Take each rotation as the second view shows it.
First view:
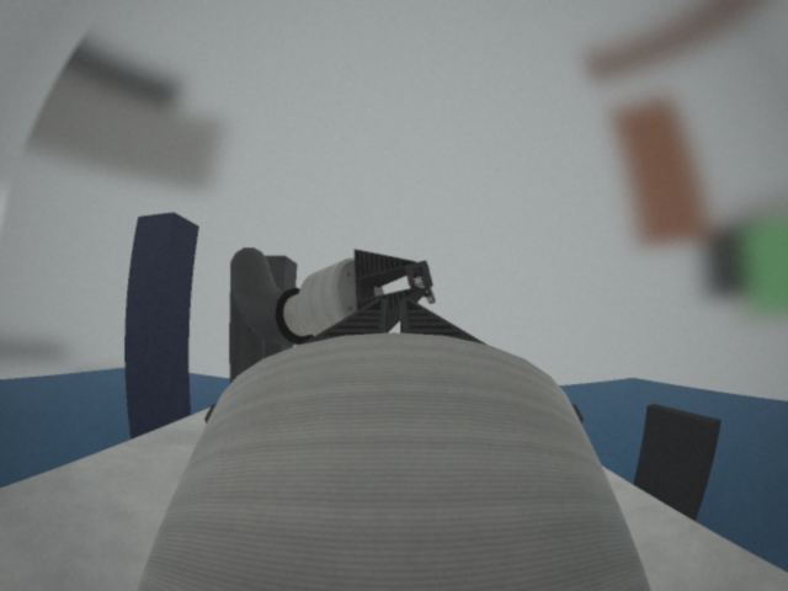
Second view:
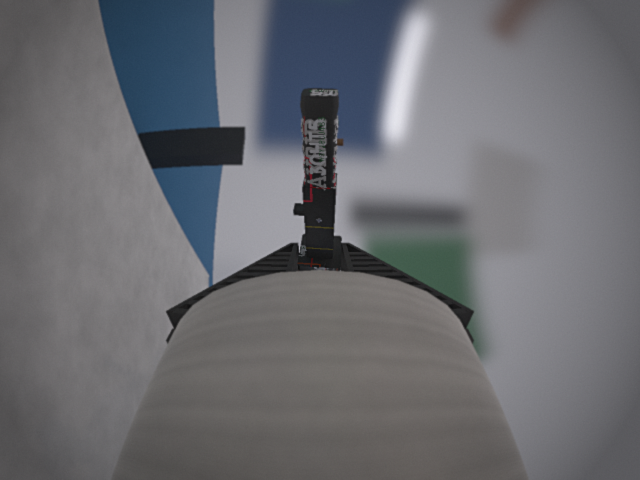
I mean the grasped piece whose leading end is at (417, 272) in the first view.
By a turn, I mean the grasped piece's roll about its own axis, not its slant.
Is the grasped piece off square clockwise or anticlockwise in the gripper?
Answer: clockwise
